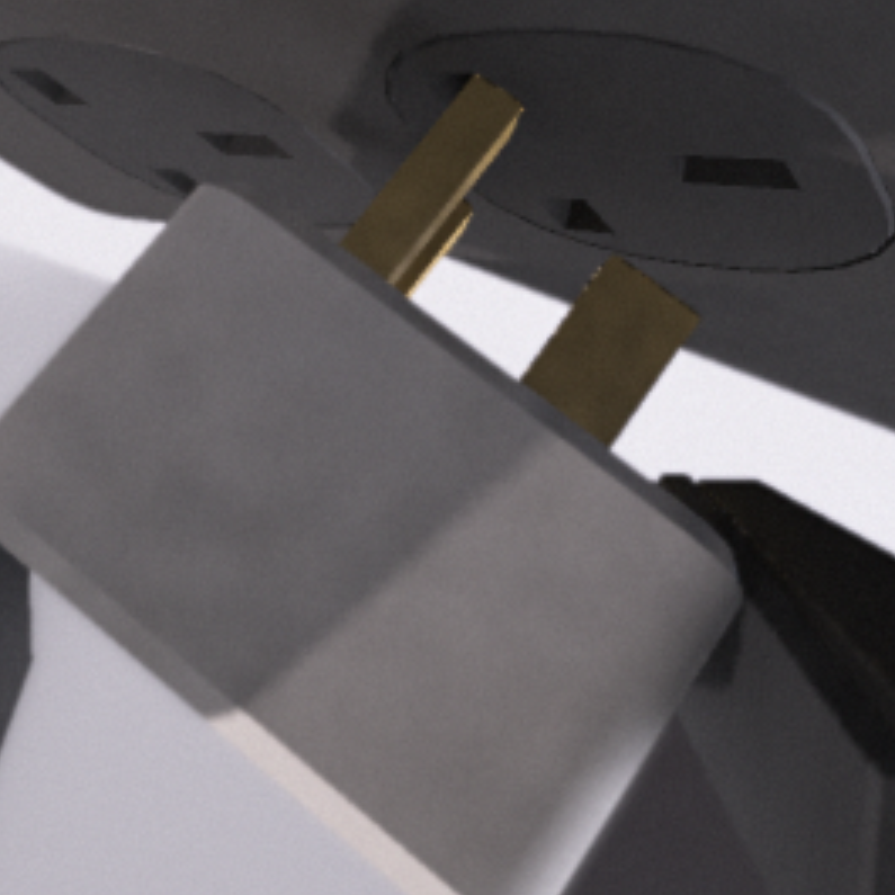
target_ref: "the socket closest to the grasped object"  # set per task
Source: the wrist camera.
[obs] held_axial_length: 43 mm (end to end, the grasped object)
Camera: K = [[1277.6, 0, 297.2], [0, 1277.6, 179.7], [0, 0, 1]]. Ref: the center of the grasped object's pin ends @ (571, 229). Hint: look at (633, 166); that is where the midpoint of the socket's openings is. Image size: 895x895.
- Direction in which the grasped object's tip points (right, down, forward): [0.62, -0.74, 0.28]
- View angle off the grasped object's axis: 68°
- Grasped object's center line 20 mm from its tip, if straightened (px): (505, 480)
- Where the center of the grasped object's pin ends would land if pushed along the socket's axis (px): (588, 163)

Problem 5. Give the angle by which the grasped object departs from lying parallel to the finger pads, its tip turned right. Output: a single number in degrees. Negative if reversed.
38

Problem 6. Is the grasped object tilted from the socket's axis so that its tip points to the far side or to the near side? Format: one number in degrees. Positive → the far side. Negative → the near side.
5

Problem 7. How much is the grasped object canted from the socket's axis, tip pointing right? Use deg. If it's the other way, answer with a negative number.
20

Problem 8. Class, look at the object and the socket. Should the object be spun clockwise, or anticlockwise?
anticlockwise

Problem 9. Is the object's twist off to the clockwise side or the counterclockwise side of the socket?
clockwise

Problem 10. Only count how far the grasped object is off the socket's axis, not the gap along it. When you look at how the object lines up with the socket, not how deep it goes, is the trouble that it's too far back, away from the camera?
Yes
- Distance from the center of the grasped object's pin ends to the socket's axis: 0.4 cm
